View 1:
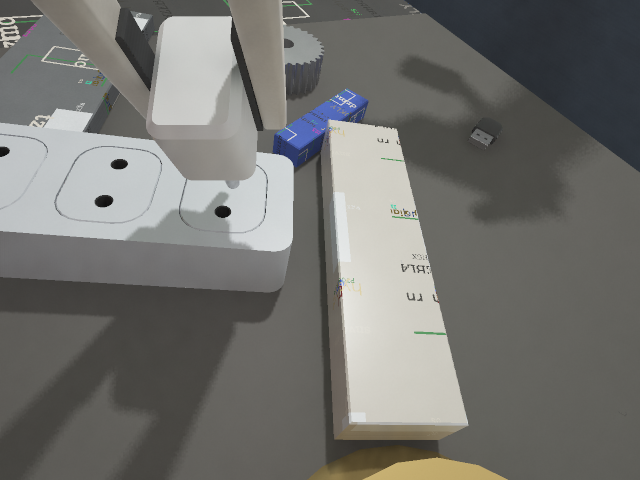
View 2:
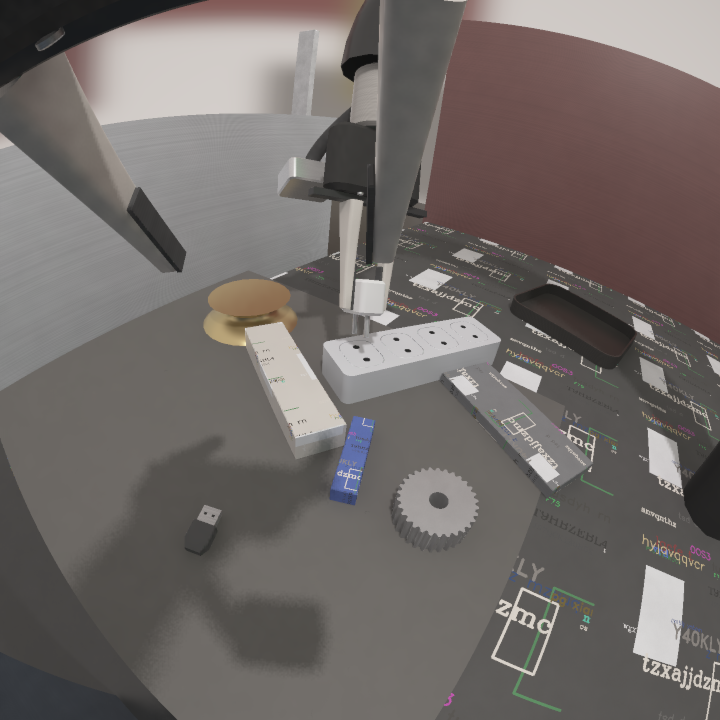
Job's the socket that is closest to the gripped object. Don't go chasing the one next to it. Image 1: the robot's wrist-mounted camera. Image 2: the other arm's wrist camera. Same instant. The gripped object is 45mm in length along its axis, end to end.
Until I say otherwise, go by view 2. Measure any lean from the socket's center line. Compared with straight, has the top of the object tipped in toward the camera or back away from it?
It has tipped 24 degrees back away from the camera.

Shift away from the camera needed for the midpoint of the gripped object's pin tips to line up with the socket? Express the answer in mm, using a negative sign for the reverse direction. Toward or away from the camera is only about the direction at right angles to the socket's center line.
1.7

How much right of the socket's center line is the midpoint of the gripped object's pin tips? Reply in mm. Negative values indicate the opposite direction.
-3.0

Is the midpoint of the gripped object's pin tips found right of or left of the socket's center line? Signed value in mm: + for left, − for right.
3.0

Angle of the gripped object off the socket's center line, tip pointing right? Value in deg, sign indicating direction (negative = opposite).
3
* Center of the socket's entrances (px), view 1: (225, 192)
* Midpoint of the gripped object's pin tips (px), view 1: (235, 158)
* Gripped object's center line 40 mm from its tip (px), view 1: (200, 81)
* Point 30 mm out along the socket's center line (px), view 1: (224, 127)
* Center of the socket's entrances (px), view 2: (361, 353)
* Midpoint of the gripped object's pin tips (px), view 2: (359, 335)
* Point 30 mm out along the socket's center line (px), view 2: (365, 321)
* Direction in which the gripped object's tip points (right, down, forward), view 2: [-0.08, 0.97, 0.21]
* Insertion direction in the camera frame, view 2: [-0.11, 0.80, 0.59]
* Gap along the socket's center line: 17.7 mm
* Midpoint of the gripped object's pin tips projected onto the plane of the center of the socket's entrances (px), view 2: (357, 353)
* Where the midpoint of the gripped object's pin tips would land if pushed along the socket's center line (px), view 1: (235, 193)
